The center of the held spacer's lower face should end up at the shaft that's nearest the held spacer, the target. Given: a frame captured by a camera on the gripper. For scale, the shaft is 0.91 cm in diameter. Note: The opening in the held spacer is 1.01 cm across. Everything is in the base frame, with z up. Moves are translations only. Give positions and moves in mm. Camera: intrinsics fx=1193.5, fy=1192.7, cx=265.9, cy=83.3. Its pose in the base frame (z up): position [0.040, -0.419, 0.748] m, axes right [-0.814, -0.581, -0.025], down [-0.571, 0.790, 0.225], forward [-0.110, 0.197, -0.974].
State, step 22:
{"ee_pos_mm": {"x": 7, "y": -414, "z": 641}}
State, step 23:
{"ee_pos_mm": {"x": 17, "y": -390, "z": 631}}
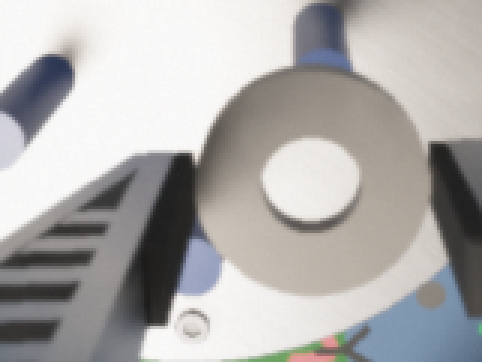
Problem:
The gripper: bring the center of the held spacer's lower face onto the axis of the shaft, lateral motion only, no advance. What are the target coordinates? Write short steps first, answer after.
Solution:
Now at {"x": 17, "y": -390, "z": 631}
Move by {"x": -2, "y": -1, "z": 0}
x: 17 - 2 = 15
y: -390 - 1 = -391
z: 631 + 0 = 631
Answer: {"x": 15, "y": -391, "z": 631}
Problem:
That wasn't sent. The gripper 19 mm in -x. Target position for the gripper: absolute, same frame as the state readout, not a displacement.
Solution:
{"x": -2, "y": -390, "z": 631}
